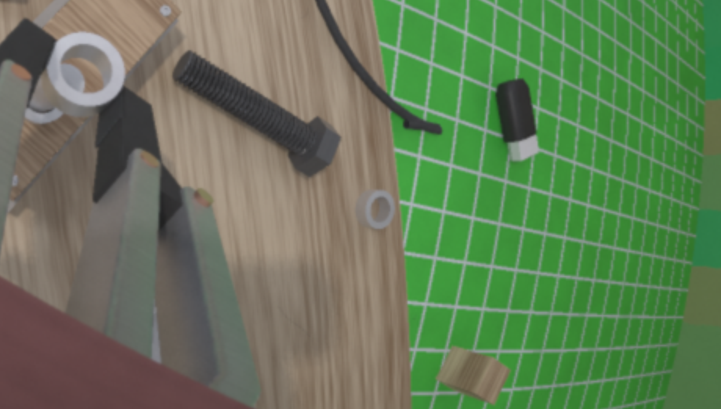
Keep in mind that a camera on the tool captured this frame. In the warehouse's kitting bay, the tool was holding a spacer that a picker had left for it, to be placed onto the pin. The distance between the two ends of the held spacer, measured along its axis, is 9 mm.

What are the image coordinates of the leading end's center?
[78, 81]
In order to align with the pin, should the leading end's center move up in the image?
yes
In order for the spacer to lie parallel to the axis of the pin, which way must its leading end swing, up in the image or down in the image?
up
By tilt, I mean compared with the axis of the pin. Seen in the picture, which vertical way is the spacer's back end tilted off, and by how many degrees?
Up, 15.9°
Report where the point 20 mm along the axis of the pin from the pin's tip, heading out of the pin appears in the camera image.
[81, 76]
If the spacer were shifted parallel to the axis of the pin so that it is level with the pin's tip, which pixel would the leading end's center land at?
[62, 88]
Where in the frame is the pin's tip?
[65, 83]
